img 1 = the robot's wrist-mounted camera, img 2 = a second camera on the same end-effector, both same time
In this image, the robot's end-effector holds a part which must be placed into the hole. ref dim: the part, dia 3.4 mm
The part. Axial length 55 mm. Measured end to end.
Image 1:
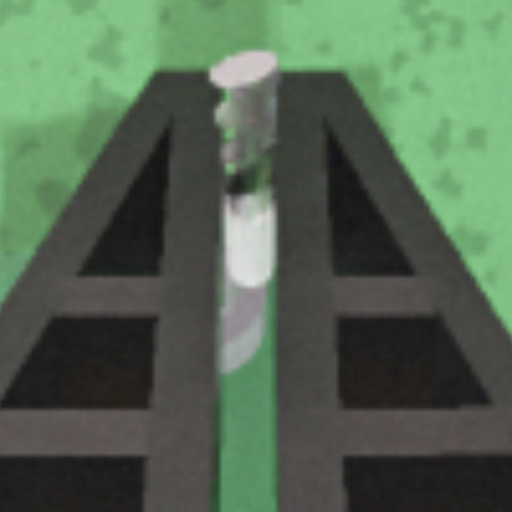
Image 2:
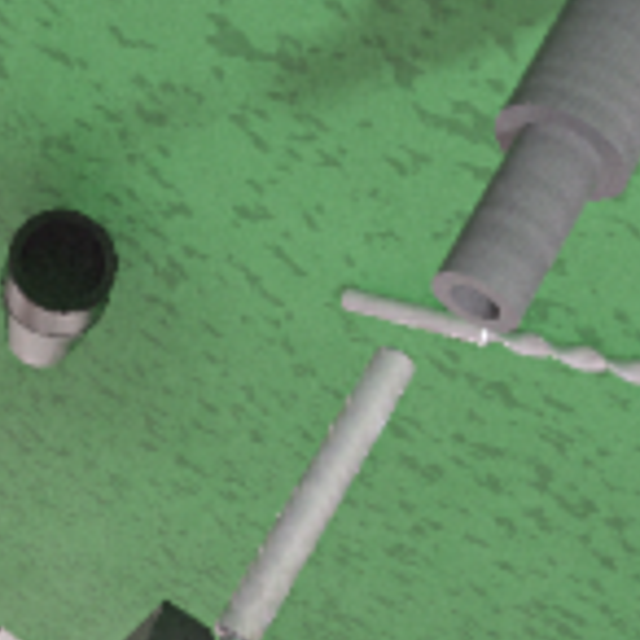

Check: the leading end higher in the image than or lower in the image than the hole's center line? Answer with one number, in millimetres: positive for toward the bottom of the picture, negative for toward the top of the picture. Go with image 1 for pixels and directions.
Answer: 2.6
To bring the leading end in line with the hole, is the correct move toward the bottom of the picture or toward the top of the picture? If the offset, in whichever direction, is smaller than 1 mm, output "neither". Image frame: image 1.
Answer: Up
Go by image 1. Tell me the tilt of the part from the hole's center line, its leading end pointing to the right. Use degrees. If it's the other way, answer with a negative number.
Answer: 0
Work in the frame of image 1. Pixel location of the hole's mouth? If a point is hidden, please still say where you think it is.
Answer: (194, 250)
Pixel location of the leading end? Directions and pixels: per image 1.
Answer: (250, 264)
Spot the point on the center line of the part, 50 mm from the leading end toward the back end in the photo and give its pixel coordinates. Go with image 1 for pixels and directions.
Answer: (245, 94)
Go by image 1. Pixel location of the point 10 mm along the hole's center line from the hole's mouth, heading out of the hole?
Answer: (190, 226)
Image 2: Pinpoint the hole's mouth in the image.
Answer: (474, 302)
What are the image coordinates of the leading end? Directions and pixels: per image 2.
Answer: (397, 356)
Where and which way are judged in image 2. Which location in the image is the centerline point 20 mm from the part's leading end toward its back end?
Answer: (265, 584)
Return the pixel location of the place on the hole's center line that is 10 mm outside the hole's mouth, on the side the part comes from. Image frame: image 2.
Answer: (414, 408)
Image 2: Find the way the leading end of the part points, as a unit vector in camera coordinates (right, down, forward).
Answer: [0.50, -0.84, 0.23]
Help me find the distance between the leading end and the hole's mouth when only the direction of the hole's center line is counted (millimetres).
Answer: 8.7 mm
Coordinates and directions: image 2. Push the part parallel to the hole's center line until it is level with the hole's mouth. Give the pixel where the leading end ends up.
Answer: (452, 262)
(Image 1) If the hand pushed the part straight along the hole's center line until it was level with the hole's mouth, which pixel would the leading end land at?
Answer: (251, 283)
